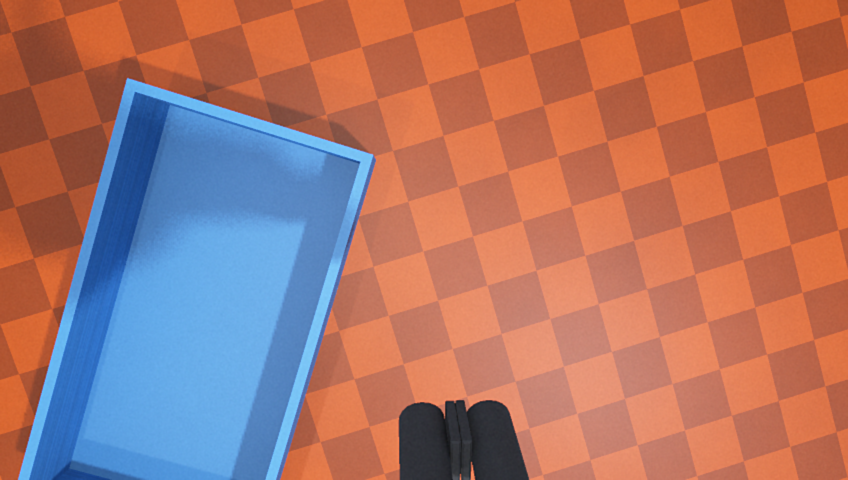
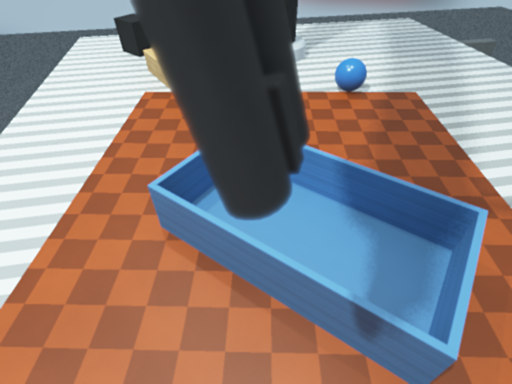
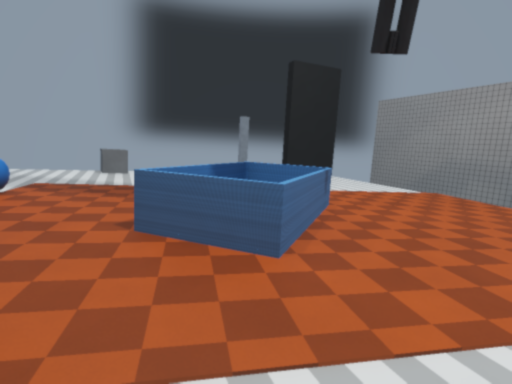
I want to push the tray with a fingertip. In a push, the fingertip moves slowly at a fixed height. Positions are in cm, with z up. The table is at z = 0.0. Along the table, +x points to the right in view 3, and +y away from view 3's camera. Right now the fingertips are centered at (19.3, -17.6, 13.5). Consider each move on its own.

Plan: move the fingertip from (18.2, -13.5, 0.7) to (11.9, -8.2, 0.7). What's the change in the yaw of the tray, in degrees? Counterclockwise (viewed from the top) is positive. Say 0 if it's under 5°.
34

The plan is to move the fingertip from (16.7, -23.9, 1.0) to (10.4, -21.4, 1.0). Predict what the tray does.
It slides, and turns clockwise by about 20° (seen from above).

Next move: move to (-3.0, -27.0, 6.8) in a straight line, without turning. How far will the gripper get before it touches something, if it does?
All the way

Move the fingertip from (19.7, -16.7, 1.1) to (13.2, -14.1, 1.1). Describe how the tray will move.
It slides, and turns counterclockwise by about 20° (seen from above).

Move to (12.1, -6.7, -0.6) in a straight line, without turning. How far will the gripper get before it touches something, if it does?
About 13.1 cm

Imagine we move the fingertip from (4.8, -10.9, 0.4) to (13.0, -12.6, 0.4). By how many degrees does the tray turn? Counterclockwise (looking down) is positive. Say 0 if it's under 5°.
-38

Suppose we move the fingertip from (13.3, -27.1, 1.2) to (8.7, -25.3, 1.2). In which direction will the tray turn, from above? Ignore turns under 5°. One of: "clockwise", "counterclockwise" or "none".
clockwise

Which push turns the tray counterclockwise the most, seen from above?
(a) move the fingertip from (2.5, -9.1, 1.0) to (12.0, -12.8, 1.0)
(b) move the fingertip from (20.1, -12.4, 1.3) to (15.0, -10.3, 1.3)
(b)

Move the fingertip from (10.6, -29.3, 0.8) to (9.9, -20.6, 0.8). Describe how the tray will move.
It slides along with almost no turn.

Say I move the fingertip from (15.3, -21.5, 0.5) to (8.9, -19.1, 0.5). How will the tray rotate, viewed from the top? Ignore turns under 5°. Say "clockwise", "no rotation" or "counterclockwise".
clockwise

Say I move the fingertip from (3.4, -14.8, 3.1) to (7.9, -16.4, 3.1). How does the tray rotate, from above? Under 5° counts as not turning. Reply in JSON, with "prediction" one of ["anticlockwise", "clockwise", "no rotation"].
{"prediction": "no rotation"}

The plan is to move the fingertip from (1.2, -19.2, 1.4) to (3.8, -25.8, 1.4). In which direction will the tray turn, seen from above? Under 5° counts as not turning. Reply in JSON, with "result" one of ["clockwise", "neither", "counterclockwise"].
{"result": "counterclockwise"}

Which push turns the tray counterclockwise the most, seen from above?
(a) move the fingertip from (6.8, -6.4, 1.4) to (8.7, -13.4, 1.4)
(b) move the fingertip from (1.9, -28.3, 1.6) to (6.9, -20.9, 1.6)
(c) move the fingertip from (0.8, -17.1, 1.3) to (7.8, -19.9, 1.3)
(c)

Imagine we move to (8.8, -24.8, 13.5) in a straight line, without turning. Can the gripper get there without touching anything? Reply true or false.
true
